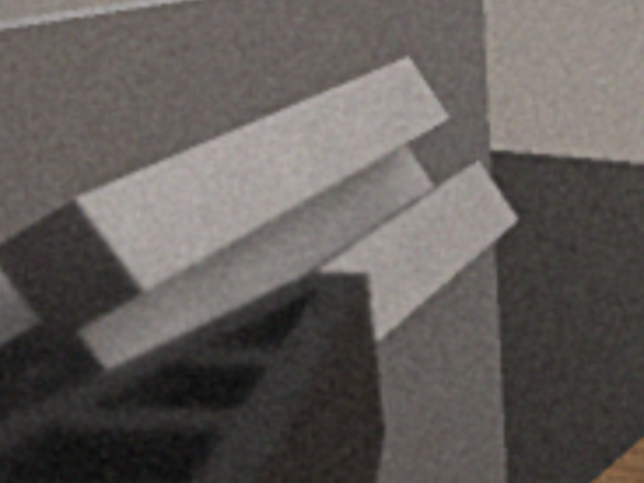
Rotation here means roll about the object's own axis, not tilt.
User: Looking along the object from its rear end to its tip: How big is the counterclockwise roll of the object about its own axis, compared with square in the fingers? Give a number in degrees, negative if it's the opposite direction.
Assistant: +30
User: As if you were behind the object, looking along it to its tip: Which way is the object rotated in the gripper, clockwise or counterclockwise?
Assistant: counterclockwise
